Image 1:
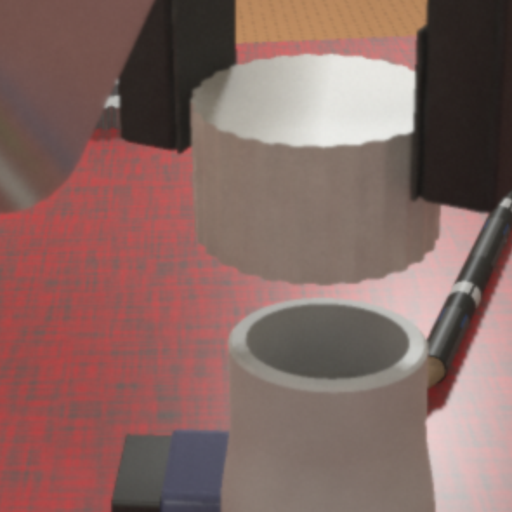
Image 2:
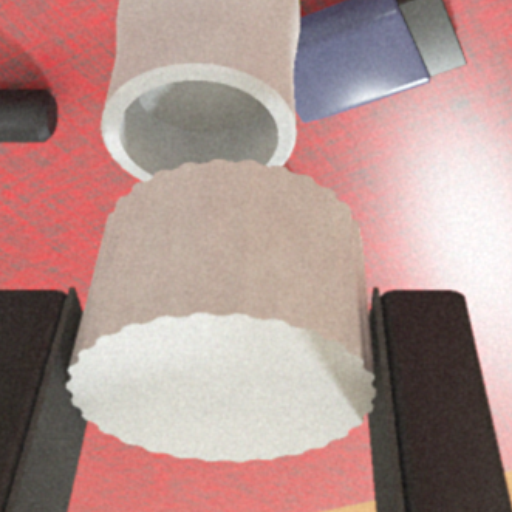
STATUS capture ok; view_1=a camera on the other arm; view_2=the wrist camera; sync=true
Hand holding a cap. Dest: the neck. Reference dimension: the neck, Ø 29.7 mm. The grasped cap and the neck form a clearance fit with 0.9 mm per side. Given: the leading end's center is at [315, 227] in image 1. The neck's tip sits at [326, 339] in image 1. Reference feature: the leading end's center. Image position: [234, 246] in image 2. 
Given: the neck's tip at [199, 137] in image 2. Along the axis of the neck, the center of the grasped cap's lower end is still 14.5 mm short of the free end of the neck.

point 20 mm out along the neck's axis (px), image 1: [326, 217]
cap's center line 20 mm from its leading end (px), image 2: [224, 384]
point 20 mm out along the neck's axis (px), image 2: [189, 252]
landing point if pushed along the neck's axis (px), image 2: [237, 168]
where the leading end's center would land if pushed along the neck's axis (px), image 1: [315, 312]
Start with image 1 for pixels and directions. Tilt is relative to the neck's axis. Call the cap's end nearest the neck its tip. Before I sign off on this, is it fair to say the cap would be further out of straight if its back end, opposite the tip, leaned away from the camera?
No
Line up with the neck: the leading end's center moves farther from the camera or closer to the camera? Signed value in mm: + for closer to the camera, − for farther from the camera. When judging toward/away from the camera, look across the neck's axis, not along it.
+9
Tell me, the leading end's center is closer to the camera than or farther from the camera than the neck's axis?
farther
